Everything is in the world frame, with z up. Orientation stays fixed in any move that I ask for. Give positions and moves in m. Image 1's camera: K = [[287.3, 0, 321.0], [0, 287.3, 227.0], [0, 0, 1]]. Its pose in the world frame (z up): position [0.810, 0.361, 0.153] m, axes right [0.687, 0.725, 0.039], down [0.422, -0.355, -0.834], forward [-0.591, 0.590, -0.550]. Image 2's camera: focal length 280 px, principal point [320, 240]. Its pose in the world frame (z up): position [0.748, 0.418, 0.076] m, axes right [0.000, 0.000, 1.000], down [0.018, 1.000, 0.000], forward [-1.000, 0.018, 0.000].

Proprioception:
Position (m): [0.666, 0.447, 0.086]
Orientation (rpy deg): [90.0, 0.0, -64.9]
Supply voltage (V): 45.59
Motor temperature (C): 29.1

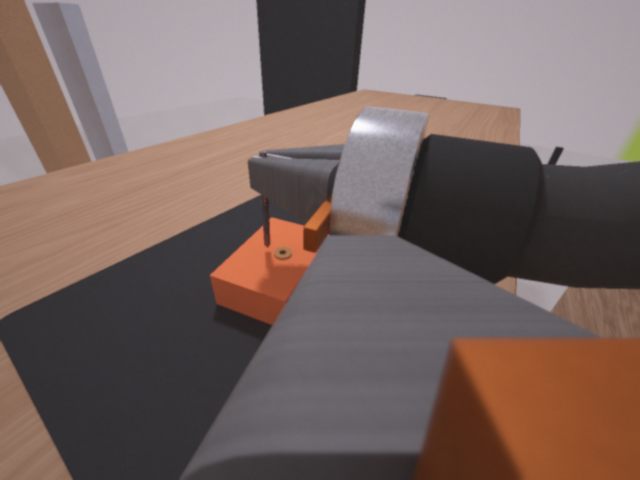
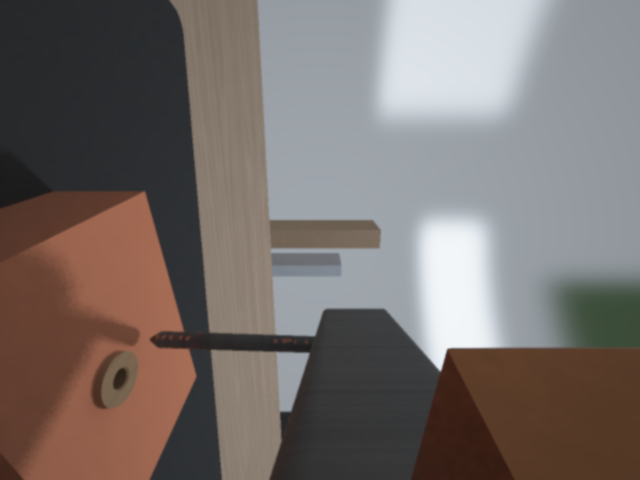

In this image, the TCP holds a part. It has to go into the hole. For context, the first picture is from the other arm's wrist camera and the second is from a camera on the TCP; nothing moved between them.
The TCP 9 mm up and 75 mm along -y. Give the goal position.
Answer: [0.666, 0.372, 0.095]
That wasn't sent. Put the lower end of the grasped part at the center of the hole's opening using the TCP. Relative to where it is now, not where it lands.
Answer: [0.010, 0.006, -0.001]
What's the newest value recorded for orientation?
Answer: [90.0, 0.0, -64.9]
